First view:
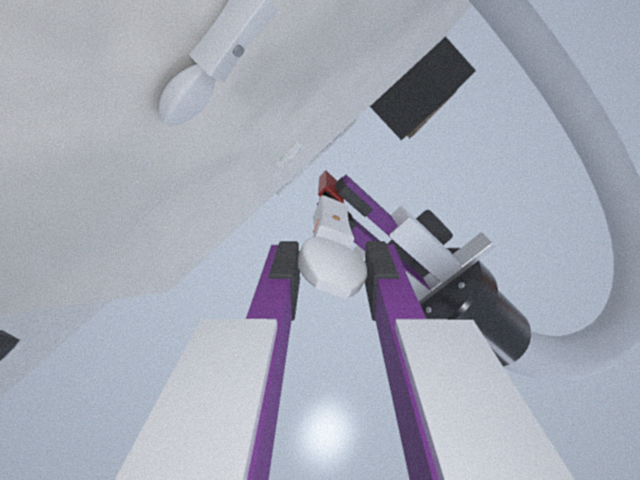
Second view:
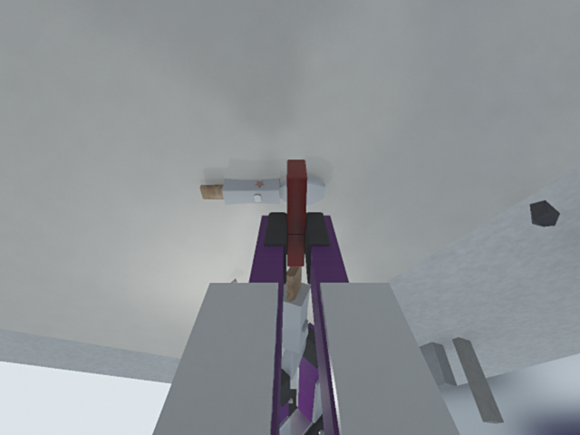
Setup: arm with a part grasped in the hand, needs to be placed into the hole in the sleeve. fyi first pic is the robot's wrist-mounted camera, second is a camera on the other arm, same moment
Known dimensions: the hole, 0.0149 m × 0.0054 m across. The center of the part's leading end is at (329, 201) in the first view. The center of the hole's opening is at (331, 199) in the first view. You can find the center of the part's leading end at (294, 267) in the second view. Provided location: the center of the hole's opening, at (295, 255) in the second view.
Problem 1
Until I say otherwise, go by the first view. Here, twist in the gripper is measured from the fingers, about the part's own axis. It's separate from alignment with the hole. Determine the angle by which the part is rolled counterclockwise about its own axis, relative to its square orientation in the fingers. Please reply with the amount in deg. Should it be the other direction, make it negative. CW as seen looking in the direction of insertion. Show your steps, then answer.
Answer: Across its tip, its midline runs from (320, 198) to (339, 205)
Square in the fingers, that would run from (319, 201) to (340, 201)
So it's rolled about 22° clockwise
So: -22
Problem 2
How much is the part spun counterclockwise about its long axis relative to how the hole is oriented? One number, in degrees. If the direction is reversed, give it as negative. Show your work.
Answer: Across its tip, its midline runs from (320, 198) to (339, 205)
Matched to the hole, that would run from (322, 194) to (337, 208)
So it's rolled about 22° counterclockwise
So: 22
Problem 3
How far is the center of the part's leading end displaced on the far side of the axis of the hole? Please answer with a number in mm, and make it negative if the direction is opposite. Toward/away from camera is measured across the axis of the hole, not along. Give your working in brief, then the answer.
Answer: The first view: tip at (329, 201), hole at (331, 199)
The second view: tip at (294, 267), hole at (295, 255)
Let g be the gap along the axis, d the offset away from the first view's camera, and s the offset to the right in the first view
s ≈ -0.9 mm
In the first view it looks 1.6 mm out along the axis: 0.31 g + 0.95 d + 0.01 s = 1.6
In the second view it looks 6.7 mm out along the axis: 0.75 g + 0.47 d + 0.47 s = 6.7
Solving: g = 10.6 mm, d = -1.8 mm
So: -1.8
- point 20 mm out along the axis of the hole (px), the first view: (331, 209)
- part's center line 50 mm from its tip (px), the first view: (331, 232)
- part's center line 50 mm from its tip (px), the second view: (293, 325)
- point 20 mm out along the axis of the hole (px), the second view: (295, 282)
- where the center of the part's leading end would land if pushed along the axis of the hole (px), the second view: (294, 252)
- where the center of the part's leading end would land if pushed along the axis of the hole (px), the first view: (329, 196)
